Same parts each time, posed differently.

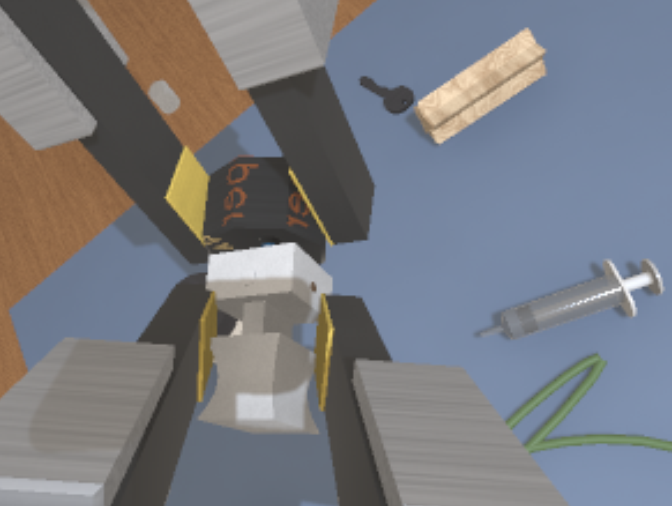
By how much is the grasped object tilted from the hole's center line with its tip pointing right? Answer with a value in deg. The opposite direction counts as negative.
0

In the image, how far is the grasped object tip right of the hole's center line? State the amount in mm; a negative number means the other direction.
-0.1

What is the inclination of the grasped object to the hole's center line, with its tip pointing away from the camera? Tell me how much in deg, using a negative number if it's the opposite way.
0
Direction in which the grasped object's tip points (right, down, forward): [0.07, -0.95, 0.29]
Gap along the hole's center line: 1.8 mm

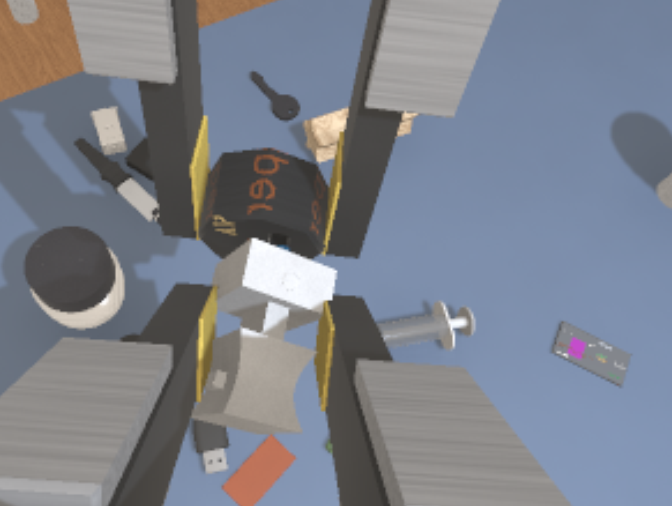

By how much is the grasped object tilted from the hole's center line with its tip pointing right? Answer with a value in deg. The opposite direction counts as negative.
4

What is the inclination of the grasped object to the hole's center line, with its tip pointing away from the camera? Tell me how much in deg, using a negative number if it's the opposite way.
0
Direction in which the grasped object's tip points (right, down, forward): [0.19, -0.94, 0.29]
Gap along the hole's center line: 4.2 mm

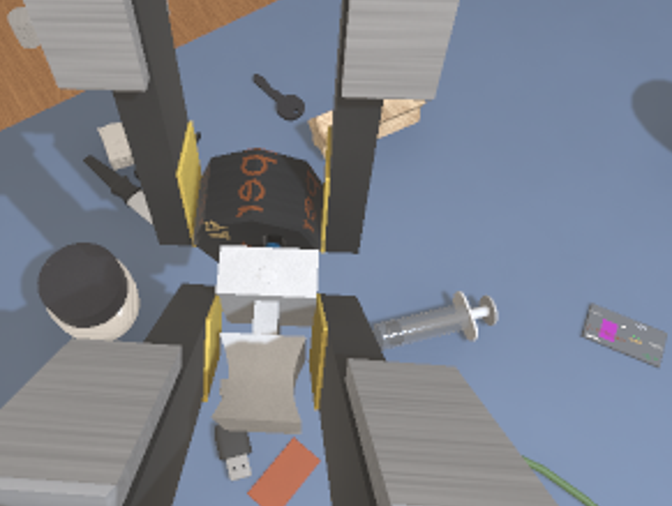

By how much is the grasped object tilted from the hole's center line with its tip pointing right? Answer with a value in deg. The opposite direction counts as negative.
0

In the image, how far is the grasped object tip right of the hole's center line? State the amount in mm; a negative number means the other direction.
-0.1

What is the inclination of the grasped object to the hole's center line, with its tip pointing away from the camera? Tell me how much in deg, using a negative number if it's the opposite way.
0
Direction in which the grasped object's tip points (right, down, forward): [0.07, -0.95, 0.30]
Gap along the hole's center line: 2.3 mm

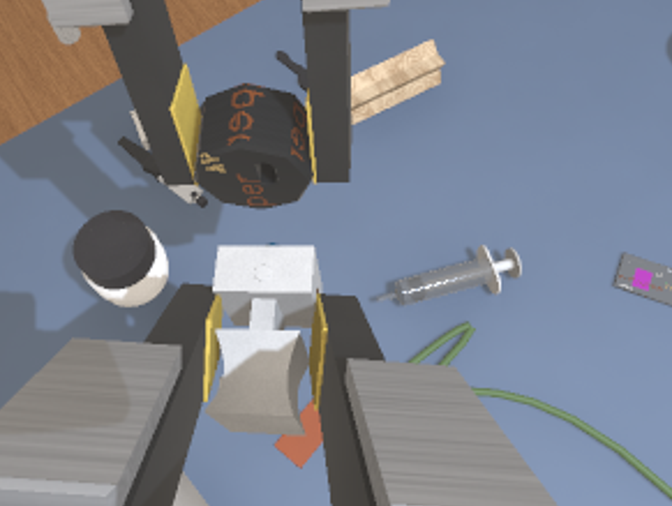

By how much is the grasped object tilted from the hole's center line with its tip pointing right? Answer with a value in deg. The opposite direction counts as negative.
1

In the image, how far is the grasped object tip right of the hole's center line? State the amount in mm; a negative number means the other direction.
4.8

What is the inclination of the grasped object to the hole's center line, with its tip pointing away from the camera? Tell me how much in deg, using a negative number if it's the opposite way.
3
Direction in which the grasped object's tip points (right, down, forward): [0.08, -0.93, 0.35]
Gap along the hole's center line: 29.4 mm

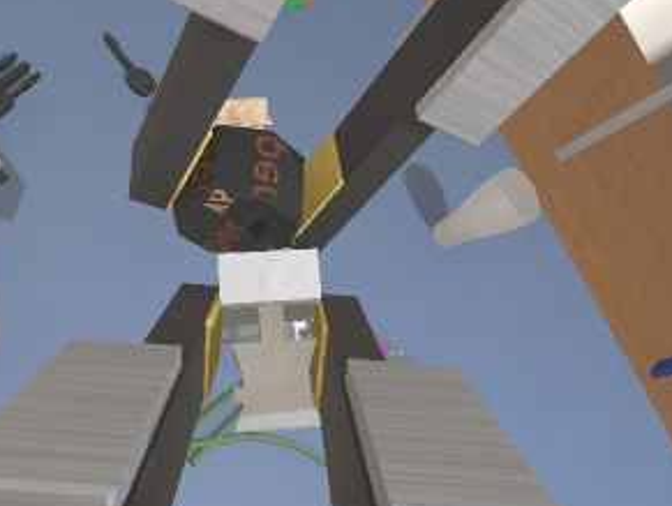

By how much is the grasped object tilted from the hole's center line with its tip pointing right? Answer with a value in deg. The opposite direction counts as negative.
-7

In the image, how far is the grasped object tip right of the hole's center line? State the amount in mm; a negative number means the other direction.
2.3

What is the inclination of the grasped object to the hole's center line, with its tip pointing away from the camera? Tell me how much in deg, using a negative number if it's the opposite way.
-7
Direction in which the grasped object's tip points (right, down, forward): [-0.07, -0.97, 0.21]
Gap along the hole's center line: 6.5 mm

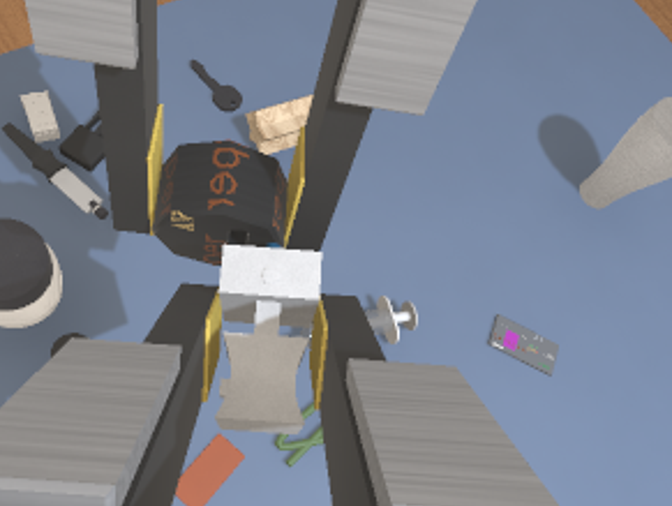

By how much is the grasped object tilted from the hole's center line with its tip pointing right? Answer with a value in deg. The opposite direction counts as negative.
0

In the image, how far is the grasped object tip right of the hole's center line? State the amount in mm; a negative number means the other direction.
11.2

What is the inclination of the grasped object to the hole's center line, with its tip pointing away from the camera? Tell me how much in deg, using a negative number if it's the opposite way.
0
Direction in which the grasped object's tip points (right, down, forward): [0.07, -0.95, 0.29]
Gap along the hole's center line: 1.7 mm

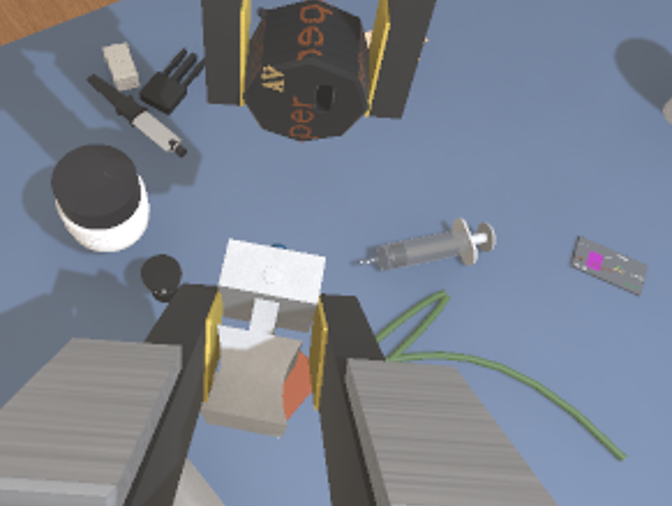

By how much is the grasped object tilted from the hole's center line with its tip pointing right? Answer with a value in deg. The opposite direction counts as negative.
7

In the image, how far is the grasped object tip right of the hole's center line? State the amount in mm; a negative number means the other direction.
-11.8

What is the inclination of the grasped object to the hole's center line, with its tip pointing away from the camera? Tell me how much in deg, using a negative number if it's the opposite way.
1

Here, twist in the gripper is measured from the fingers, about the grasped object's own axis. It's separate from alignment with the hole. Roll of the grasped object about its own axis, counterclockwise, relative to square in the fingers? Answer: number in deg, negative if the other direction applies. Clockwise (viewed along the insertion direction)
0
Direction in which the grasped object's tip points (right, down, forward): [0.19, -0.93, 0.31]
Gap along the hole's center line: 51.3 mm

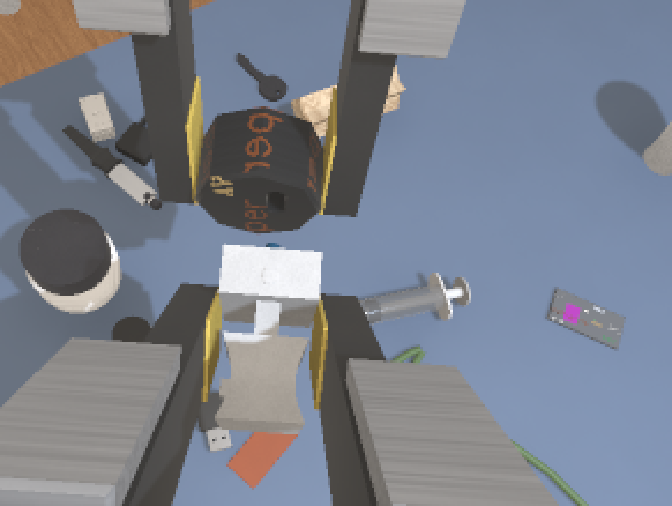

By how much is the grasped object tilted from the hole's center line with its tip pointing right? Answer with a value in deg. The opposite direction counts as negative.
0

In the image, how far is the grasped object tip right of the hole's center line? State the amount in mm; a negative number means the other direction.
0.0

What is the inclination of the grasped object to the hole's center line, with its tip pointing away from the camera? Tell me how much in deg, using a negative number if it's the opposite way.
0
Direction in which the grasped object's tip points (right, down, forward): [0.07, -0.95, 0.29]
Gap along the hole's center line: 16.9 mm
